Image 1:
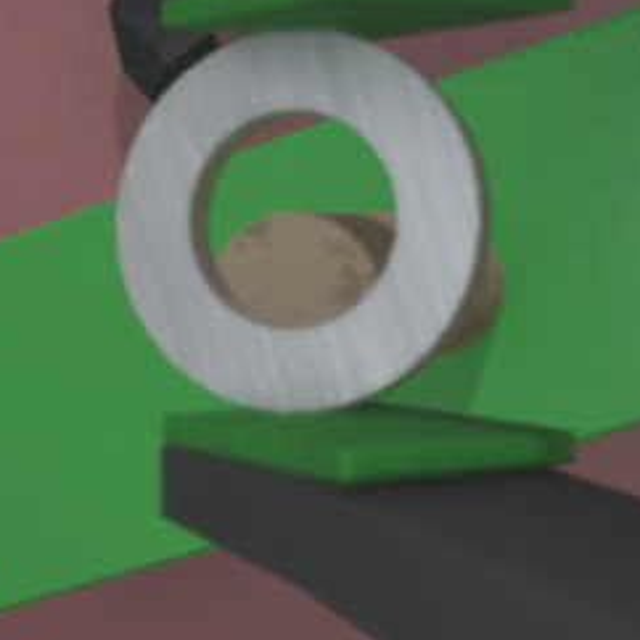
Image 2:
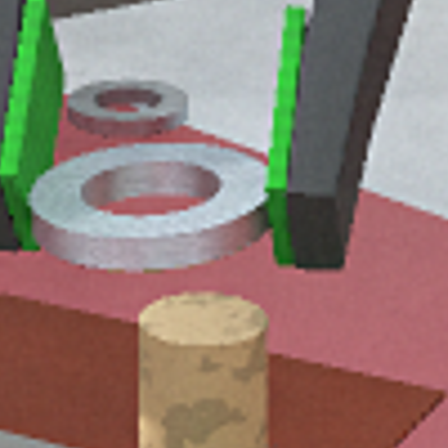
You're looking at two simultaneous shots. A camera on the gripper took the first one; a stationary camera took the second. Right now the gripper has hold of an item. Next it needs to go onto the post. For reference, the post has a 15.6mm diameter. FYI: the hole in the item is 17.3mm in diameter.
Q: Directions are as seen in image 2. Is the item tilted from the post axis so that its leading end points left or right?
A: right
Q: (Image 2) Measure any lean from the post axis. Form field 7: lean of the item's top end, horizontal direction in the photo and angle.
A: Left, 4°
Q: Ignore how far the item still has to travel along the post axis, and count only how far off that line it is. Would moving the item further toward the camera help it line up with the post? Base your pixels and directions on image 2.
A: Yes
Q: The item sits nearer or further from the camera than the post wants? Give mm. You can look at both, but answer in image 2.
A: Further, 5.8 mm.
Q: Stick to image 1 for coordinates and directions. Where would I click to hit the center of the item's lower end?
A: x=310, y=222
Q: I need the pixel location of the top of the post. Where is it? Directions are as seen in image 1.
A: x=293, y=303
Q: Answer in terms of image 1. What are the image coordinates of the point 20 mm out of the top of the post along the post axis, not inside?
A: x=209, y=314
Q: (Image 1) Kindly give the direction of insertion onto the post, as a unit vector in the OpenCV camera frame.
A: [0.34, 0.00, 0.94]
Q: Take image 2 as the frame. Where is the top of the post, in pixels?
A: x=203, y=319
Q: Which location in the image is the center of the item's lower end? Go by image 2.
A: x=152, y=221
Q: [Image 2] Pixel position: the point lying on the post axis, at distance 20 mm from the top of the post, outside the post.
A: x=203, y=165
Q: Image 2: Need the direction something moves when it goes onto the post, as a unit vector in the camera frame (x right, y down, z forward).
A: [0.03, 0.93, 0.38]
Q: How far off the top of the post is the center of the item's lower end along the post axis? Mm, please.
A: 10.4 mm
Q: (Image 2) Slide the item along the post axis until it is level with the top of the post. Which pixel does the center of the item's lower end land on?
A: x=153, y=299
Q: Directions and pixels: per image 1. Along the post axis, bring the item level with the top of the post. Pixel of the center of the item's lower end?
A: x=347, y=222
